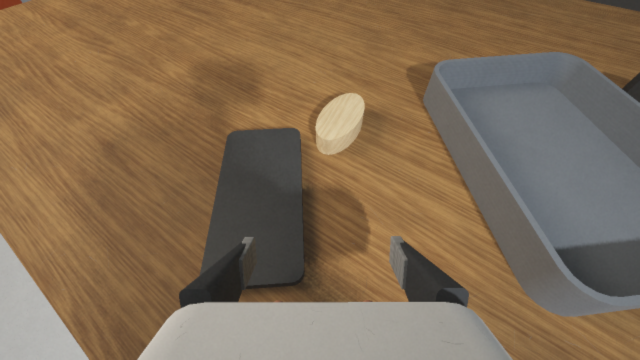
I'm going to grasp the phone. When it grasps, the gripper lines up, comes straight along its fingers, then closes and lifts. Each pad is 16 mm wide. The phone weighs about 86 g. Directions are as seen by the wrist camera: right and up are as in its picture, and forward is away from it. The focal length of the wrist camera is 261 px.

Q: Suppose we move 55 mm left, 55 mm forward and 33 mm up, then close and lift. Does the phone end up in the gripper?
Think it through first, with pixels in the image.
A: Open fingertips: (208, 194) and (308, 193)
Their height above the table: 11 mm
Way in: clear.
The fingers overlap it by 6 mm from their tips.
Width at the pads: 74 mm
Once gripped, the pads press on it about 5° from head-on.
Weight: about 86 g
Center of mass: (259, 194)
The pads can hold that.
Answer: Yes
